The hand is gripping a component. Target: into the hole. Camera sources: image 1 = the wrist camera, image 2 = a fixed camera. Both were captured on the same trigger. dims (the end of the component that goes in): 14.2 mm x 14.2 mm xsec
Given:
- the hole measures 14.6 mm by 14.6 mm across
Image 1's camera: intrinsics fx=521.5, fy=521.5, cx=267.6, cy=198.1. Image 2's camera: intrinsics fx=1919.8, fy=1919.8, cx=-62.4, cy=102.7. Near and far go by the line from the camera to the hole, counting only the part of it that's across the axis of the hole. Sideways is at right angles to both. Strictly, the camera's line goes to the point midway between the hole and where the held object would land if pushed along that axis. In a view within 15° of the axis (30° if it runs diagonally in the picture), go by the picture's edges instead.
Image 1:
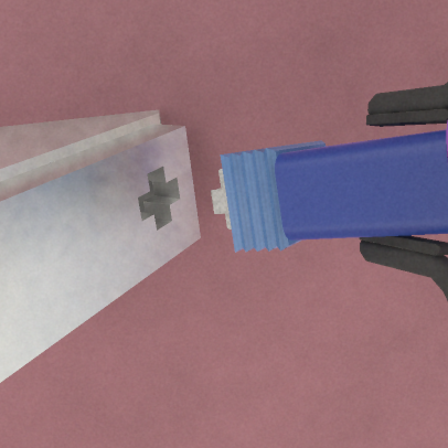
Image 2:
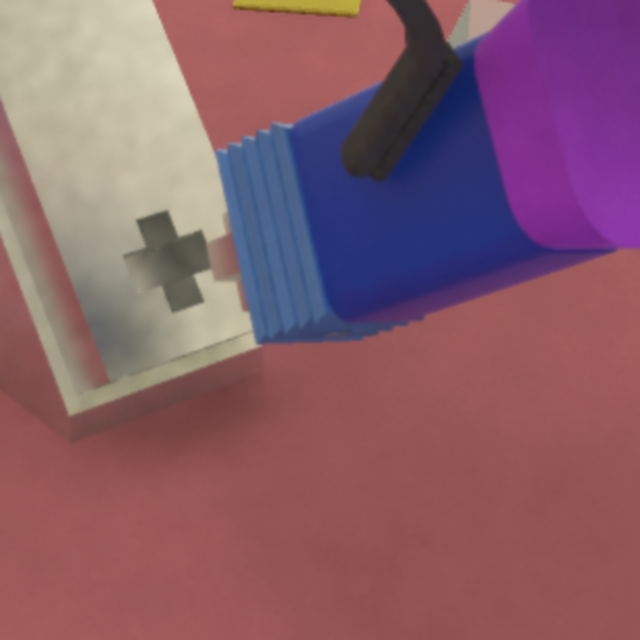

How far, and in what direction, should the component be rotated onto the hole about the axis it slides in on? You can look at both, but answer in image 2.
13 degrees counterclockwise
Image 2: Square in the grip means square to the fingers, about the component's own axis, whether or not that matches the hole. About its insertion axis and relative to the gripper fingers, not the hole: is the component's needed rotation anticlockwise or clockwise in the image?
clockwise
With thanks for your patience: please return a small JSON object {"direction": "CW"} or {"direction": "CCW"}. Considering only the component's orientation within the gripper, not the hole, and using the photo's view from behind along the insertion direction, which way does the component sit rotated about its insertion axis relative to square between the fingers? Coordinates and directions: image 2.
{"direction": "CCW"}
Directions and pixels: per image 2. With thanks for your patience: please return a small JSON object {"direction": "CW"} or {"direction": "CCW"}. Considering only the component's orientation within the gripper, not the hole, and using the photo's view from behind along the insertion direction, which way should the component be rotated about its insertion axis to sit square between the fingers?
{"direction": "CW"}
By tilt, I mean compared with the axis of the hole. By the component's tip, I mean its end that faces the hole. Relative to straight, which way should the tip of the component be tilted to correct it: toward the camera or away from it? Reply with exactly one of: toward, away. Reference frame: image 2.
away
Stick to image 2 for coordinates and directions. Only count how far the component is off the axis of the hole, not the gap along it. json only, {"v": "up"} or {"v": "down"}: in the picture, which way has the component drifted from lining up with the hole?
{"v": "down"}
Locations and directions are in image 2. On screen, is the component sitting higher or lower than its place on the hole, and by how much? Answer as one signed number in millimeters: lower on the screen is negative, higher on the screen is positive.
-5.0 mm
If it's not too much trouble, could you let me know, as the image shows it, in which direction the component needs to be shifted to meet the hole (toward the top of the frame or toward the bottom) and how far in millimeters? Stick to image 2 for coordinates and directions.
Toward the top of the frame, 5.0 mm
